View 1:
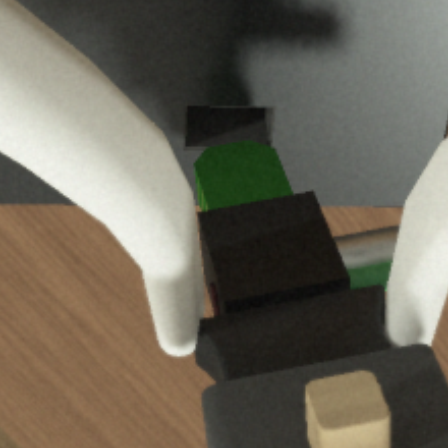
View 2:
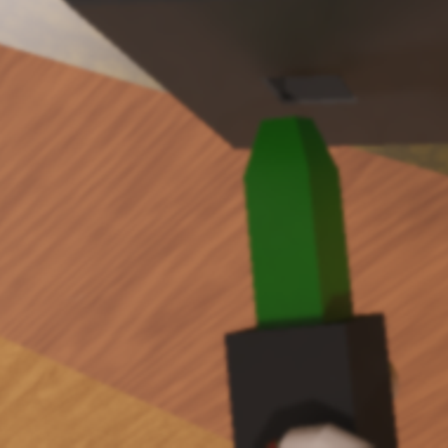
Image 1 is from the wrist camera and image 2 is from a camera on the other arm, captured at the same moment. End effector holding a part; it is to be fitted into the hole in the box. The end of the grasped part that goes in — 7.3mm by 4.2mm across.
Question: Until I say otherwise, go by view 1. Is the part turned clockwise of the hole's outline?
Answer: No.
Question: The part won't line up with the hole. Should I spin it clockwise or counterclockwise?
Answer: Spin it 7° clockwise.
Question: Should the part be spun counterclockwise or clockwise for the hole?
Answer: Clockwise
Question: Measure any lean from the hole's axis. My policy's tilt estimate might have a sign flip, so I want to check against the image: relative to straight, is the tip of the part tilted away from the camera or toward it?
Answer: The tip is tilted away from the camera.
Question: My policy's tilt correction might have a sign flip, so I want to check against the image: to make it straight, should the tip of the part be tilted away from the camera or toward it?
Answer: The tip should be tilted toward the camera.
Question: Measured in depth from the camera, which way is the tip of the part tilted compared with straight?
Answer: Away from the camera
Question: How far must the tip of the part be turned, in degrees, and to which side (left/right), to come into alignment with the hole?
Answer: 9 degrees, right
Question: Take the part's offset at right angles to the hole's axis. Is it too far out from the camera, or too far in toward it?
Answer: Too far out from the camera, 1.5 mm.
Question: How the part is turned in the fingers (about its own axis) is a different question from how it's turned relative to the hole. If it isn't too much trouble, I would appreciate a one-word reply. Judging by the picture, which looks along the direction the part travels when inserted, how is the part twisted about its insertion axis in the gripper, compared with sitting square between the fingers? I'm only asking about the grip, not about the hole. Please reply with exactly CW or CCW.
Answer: CCW
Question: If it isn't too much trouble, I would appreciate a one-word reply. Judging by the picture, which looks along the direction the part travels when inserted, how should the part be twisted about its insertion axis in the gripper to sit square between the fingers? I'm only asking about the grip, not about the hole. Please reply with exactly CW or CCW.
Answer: CW
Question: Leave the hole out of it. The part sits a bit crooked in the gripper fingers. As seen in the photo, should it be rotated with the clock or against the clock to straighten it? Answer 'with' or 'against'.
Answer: with
